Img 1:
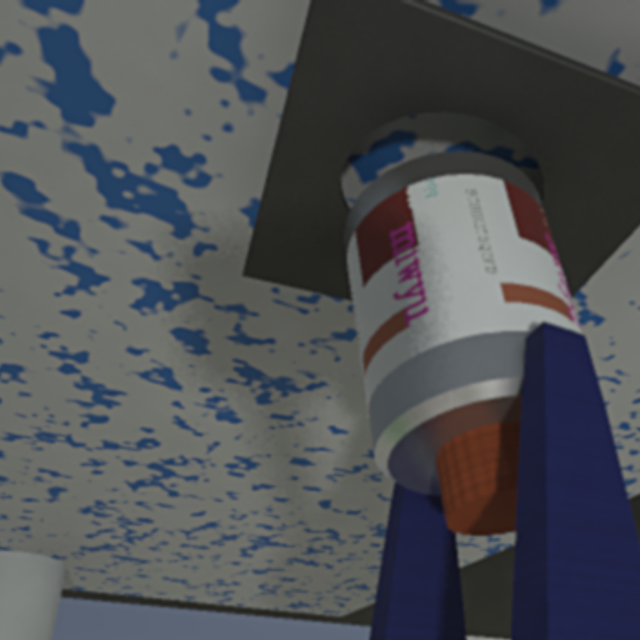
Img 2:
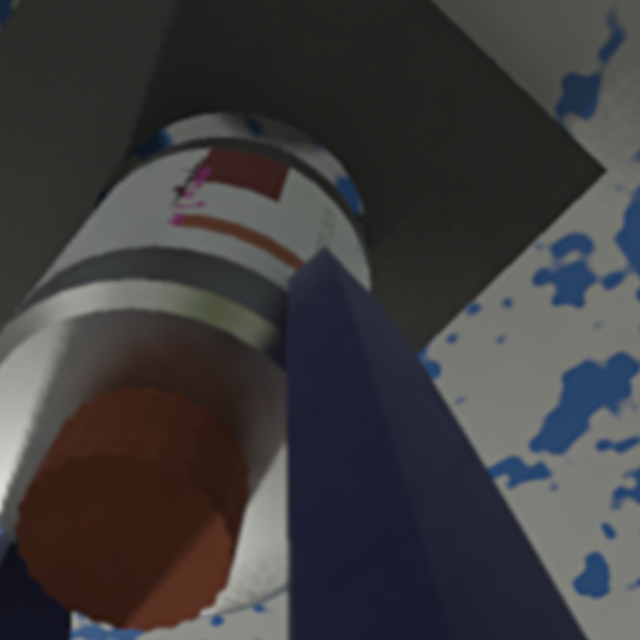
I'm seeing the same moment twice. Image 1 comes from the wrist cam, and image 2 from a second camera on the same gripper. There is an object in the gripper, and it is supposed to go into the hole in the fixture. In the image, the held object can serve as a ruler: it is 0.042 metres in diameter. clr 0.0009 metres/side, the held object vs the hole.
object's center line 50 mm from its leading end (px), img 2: (159, 452)
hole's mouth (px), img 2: (228, 254)

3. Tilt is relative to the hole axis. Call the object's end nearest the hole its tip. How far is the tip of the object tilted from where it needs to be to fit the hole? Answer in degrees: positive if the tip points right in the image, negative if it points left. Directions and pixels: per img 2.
+10°

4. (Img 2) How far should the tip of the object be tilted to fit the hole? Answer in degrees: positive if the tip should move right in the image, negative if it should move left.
-10°
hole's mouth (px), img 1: (442, 194)
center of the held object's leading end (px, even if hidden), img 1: (443, 225)
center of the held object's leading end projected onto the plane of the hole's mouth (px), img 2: (228, 253)
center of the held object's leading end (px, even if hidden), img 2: (229, 273)
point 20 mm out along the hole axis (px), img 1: (443, 269)
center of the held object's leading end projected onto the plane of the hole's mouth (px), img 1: (443, 195)

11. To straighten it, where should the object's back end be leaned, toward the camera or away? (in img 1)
It should be leaned away from the camera.

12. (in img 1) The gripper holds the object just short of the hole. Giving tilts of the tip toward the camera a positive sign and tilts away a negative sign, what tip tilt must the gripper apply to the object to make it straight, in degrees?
+3°

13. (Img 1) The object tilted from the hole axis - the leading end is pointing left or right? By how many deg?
left, 9°

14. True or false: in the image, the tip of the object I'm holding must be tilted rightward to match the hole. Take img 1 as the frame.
True
